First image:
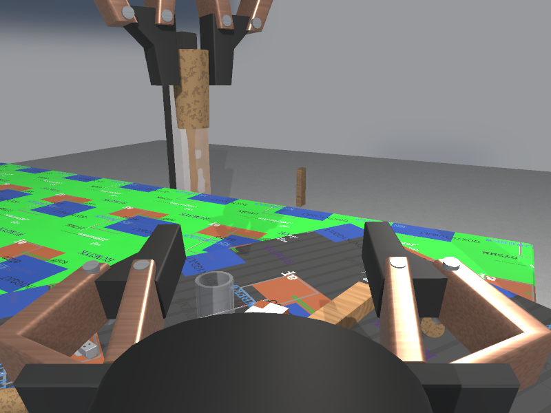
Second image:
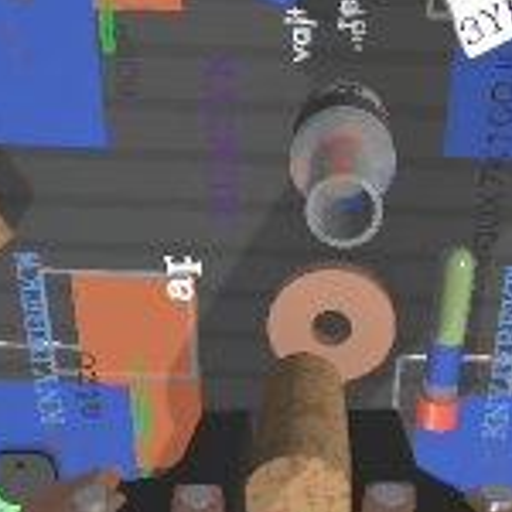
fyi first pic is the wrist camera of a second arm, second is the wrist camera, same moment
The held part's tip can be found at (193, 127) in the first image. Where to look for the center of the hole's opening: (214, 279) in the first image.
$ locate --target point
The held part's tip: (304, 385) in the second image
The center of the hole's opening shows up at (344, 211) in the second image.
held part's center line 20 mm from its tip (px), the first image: (191, 82)
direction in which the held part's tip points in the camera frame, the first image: [0.00, 0.96, 0.28]
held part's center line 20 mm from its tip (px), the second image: (300, 447)
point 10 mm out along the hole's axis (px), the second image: (344, 225)
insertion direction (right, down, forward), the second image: [0.02, -0.51, 0.86]
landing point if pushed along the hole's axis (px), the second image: (312, 227)
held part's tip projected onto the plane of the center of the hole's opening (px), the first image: (202, 286)

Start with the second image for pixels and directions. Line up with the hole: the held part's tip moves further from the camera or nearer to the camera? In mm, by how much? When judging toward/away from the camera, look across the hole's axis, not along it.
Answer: 4.5 mm nearer

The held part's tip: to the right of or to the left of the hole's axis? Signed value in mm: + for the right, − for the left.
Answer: -8.4

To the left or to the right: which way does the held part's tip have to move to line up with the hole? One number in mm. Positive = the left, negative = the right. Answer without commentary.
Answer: -8.4

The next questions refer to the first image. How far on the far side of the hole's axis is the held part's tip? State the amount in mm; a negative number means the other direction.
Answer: -7.2

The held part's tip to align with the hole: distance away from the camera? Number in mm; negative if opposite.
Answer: 7.2
